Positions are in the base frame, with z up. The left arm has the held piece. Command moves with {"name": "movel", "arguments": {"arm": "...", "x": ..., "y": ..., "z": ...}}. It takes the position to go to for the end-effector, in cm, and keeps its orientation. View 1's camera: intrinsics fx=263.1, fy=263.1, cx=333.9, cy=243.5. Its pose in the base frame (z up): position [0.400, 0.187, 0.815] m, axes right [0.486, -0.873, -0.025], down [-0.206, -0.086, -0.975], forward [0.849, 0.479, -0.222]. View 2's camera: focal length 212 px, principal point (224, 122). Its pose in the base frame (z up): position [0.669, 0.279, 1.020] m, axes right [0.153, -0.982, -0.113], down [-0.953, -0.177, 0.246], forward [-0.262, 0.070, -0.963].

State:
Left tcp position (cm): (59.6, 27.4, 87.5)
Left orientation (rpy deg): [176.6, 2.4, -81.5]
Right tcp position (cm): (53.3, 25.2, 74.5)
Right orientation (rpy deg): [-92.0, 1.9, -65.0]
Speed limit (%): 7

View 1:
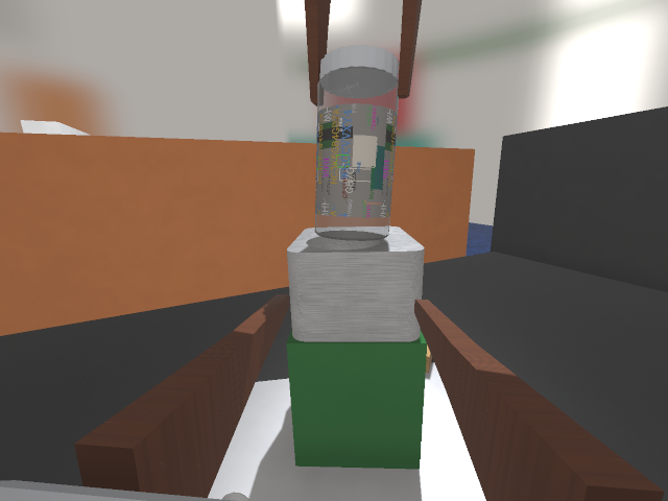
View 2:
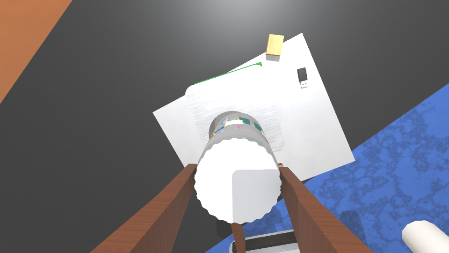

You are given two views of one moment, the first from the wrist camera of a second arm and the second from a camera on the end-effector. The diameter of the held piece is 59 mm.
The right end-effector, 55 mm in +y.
{"name": "movel", "arguments": {"arm": "right", "x": 53.3, "y": 30.7, "z": 74.5}}
